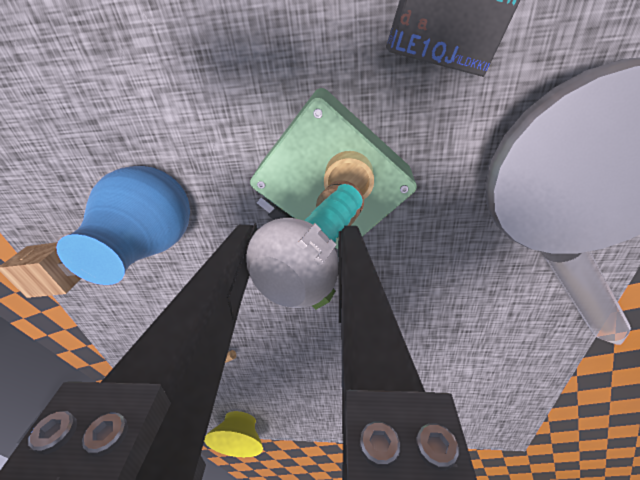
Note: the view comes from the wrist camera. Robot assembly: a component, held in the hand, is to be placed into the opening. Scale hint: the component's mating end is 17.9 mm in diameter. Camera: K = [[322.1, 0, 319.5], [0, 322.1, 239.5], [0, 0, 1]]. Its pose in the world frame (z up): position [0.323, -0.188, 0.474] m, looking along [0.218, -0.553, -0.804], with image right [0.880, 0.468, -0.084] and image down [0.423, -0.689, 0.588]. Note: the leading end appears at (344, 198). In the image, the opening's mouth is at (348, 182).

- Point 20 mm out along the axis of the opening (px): (348, 204)
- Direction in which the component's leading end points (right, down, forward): [0.42, -0.54, 0.73]
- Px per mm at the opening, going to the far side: 2.0
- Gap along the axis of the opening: 13.4 mm
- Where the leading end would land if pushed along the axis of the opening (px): (345, 184)
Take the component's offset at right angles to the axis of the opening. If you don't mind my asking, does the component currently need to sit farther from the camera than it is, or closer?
closer
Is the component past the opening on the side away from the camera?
Yes
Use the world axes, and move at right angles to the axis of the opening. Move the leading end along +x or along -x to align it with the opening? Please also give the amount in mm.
0.7 mm +x
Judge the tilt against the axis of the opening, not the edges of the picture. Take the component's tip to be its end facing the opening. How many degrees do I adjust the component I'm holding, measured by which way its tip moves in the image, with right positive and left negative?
-20°
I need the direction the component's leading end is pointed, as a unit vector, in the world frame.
[0.30, 0.17, -0.94]
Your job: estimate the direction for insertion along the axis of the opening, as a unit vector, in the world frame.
[0.00, 0.00, -1.00]
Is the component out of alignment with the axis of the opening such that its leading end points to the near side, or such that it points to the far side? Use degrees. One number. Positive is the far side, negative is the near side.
0
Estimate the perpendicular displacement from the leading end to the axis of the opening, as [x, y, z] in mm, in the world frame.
[0.7, 1.8, 0.0]
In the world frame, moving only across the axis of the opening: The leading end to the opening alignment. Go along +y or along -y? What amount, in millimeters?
1.8 mm +y
